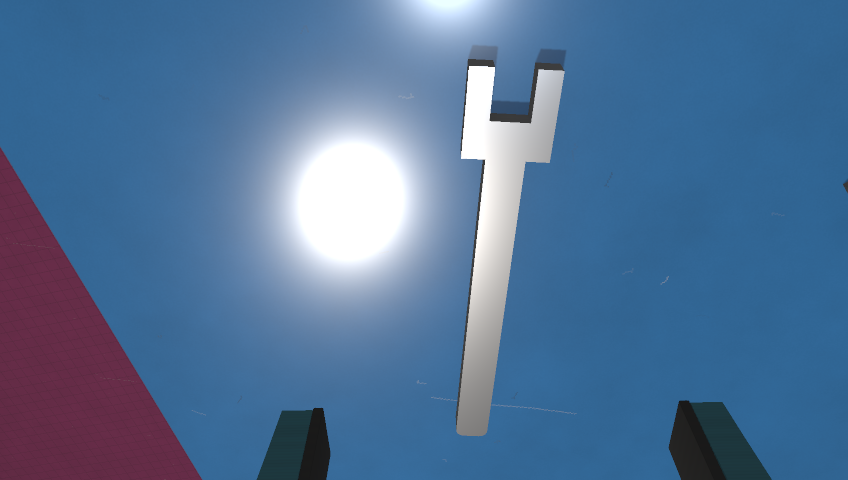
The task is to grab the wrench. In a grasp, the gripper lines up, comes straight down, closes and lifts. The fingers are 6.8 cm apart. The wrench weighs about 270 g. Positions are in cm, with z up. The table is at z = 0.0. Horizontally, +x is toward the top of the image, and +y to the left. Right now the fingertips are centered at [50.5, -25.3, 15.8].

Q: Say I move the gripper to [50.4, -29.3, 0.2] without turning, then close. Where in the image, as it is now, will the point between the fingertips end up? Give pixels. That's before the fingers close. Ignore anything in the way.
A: [562, 137]

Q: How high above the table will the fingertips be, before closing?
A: 0.2 cm

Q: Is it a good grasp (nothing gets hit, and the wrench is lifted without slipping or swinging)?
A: No
